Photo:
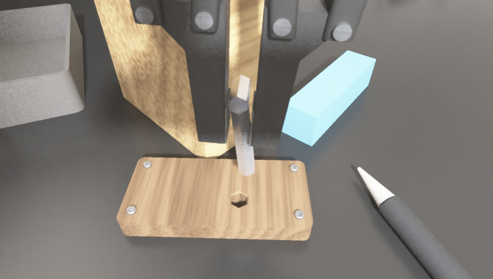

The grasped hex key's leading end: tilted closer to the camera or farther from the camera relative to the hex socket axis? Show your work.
Leading end at (247, 170)
30 mm back along its center line: (240, 110)
If it were straight, that would be at (247, 113)
The difference has a component of 3.6 px farther from the camera
At about 1.73 px/mm, that's 3.6 / 1.73 = 2.1 mm
Its top leans asin(2.1 / 30) = 4° that way, so its leading end points closer to the camera
=> closer

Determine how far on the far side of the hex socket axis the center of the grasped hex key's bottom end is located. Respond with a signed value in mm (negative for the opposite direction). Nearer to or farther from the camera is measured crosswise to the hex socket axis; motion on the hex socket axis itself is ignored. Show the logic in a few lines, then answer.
Leading end at (247, 170), hex socket at (239, 199)
Gap along the axis ≈ 14.4 mm
Pushed straight in, it lands at (246, 192)
Its miss has a component of 6.7 px farther from the camera
Scale that way ≈ 1.83 px/mm
Offset = 6.7 / 1.83 = 3.7 mm
=> 3.7

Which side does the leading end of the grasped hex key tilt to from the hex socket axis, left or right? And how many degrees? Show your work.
Leading end at (247, 170)
30 mm back along its center line: (240, 110)
If it were straight, that would be at (247, 113)
The difference has a component of 7.7 px left
At about 2.82 px/mm, that's 7.7 / 2.82 = 2.7 mm
Its top leans asin(2.7 / 30) = 5° that way, so its leading end points right
=> right, 5°
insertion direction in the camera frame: [-0.01, 0.74, 0.67]
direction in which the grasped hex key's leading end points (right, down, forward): [0.09, 0.79, 0.61]
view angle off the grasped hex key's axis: 46°
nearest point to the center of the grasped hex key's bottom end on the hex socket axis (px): (238, 177)
